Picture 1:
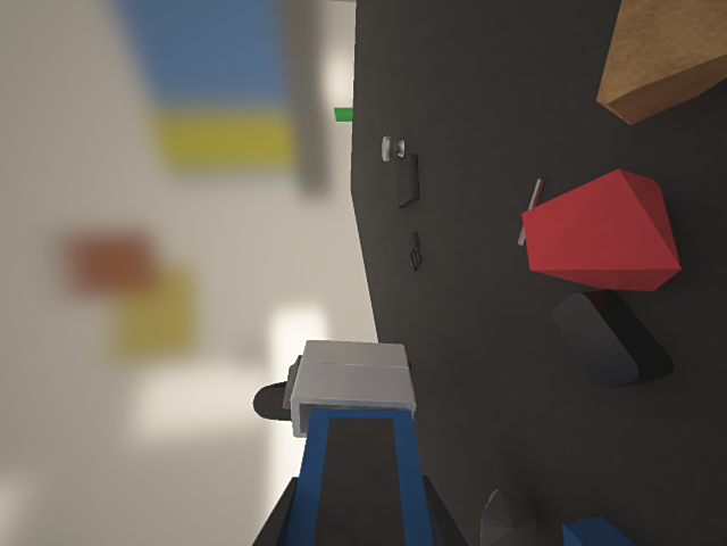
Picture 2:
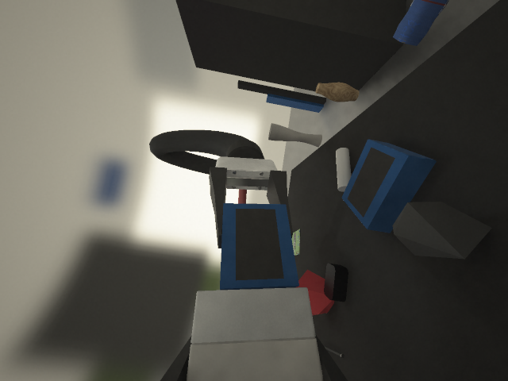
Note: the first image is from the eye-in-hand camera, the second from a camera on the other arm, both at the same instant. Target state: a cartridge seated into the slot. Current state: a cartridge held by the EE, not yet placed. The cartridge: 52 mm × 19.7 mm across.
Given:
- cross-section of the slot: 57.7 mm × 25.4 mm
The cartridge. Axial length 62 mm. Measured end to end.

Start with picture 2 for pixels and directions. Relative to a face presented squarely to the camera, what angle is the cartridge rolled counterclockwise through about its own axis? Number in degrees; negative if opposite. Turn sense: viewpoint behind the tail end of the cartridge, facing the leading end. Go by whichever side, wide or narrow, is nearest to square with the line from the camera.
9
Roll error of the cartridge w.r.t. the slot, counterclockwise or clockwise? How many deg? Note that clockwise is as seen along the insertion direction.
counterclockwise, 4°
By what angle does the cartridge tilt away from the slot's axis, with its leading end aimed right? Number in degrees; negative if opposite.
1
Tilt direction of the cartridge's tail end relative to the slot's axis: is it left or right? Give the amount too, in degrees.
left, 1°
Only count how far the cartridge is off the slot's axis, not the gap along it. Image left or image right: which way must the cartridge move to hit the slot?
Image left
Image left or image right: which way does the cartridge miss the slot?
Image right
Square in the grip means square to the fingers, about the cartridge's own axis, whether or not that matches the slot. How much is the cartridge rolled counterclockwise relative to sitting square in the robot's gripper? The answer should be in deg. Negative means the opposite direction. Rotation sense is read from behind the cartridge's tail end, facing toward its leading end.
0
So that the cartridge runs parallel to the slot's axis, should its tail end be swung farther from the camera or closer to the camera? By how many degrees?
0°
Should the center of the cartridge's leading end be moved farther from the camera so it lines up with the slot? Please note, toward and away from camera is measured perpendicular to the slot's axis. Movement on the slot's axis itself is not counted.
no
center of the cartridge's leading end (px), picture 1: x=361, y=420
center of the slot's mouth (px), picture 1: x=352, y=421
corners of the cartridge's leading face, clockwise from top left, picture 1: x=312, y=409, x=409, y=409, x=406, y=431, x=315, y=431
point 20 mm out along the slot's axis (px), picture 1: x=351, y=460
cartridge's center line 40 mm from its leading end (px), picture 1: x=360, y=513
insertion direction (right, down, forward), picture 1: [-0.01, -0.45, 0.89]
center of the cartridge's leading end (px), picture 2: x=258, y=289
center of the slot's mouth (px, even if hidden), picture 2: x=252, y=291
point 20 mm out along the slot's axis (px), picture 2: x=251, y=260
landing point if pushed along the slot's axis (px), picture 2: x=258, y=291
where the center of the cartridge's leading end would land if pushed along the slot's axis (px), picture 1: x=361, y=418
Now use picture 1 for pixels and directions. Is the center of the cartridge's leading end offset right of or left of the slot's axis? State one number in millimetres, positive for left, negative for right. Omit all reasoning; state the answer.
-4.7
